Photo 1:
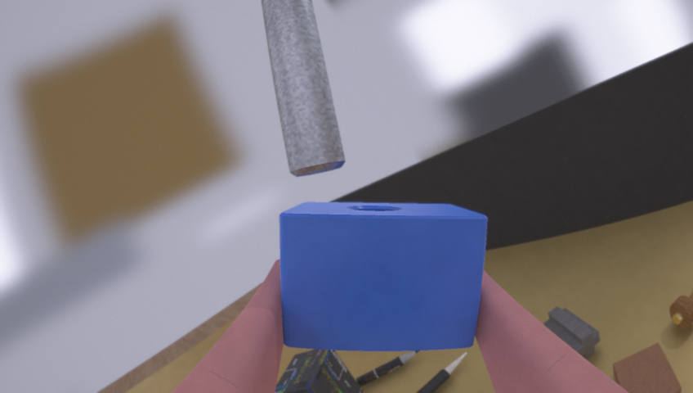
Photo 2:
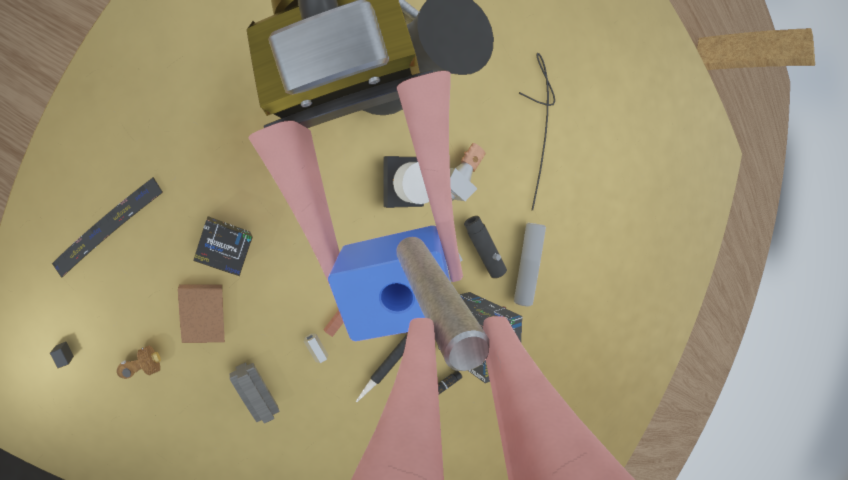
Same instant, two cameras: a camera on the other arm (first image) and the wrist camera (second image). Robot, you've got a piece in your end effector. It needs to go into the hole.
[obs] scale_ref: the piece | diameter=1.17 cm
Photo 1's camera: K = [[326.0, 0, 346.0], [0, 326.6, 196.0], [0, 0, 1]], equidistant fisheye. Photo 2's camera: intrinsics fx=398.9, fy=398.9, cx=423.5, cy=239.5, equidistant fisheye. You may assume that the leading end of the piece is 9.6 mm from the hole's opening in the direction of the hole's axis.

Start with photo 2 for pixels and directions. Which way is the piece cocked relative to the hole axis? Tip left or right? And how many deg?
left, 12°
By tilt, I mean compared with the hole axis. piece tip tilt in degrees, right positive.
-12
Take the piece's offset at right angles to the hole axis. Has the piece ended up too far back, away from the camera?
No
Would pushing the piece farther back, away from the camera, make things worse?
No
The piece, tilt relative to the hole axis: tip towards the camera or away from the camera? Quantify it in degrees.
away, 3°
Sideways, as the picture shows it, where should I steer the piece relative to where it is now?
Further left
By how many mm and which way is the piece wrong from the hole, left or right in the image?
4.0 mm right
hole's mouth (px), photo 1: x=374, y=208
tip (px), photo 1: x=318, y=171
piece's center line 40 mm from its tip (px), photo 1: x=287, y=4
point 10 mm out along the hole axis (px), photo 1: x=375, y=172
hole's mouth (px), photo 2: x=396, y=298
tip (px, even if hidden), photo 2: x=410, y=250
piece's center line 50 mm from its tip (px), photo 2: x=446, y=312
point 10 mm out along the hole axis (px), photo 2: x=395, y=310
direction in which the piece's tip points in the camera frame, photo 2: [-0.22, -0.32, 0.92]
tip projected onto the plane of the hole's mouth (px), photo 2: x=411, y=241
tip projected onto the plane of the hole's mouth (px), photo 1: x=318, y=218
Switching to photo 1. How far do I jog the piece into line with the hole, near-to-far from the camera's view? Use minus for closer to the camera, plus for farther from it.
+24.1 mm
